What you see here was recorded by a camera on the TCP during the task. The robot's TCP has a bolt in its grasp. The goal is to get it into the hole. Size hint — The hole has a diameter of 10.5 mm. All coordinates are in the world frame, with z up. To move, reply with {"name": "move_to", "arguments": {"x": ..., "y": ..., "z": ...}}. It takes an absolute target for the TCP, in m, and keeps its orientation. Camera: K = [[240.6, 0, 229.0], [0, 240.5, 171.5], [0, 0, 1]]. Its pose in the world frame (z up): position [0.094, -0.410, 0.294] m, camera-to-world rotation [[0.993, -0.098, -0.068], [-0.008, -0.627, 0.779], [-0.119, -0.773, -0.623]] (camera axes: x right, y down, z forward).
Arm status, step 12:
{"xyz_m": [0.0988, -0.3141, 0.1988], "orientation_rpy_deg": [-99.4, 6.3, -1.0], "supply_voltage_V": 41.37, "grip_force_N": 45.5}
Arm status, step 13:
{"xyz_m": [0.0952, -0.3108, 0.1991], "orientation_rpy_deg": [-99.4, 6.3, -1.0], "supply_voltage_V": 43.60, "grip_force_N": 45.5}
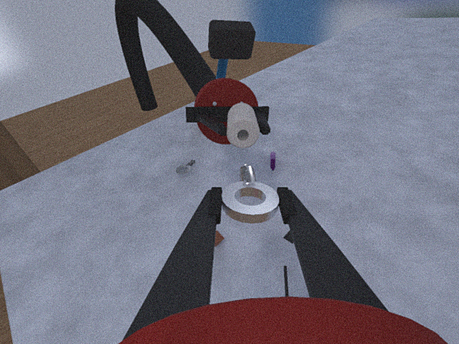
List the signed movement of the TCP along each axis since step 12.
[-0.0036, 0.0033, 0.0003]
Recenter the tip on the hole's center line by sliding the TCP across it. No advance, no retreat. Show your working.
Now at [0.0952, -0.3108, 0.1991]
Move by [0.0000, 0.0000, -0.0002]
x: 0.0952 + 0.0000 = 0.0952
y: -0.3108 + 0.0000 = -0.3108
z: 0.1991 - 0.0002 = 0.1989
Answer: {"name": "move_to", "arguments": {"x": 0.0952, "y": -0.3108, "z": 0.1989}}
